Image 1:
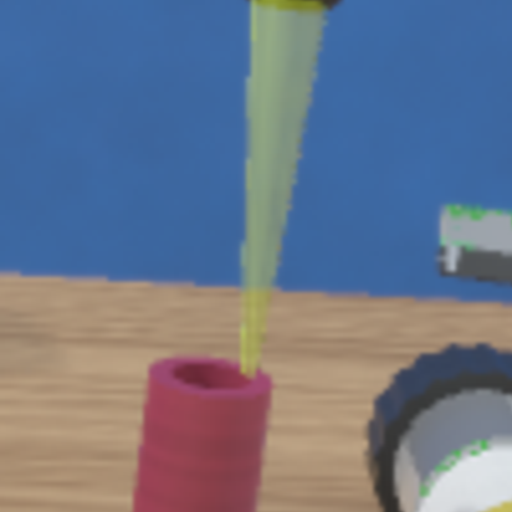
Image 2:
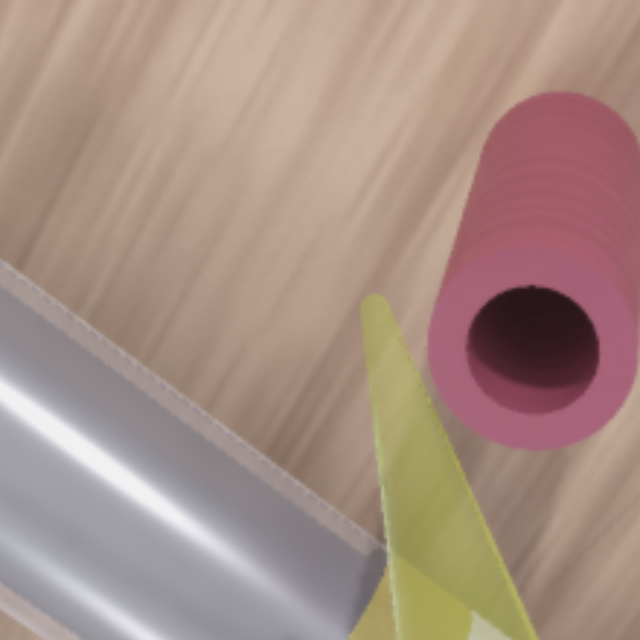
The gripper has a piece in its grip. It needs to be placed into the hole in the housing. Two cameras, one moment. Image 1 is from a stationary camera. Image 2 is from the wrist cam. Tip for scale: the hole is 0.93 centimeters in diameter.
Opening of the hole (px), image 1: (210, 376)
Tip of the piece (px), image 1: (248, 375)
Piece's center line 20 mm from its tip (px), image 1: (267, 200)
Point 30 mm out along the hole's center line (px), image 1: (241, 128)
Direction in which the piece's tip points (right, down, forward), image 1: [-0.11, 0.98, -0.15]
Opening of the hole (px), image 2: (533, 351)
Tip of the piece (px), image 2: (373, 305)
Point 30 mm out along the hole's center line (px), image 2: (502, 527)
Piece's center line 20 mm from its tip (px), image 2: (422, 482)
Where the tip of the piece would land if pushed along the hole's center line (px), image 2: (381, 286)
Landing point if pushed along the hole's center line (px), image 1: (243, 409)
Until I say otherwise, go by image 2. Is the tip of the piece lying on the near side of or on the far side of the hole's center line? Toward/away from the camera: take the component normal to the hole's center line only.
Near side
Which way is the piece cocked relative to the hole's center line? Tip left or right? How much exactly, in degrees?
Left, 18°
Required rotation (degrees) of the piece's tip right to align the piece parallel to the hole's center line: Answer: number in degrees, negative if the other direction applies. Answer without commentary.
18
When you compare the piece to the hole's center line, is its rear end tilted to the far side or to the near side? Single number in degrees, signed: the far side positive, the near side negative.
9
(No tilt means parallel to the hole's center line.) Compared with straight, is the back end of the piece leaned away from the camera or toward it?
Away from the camera
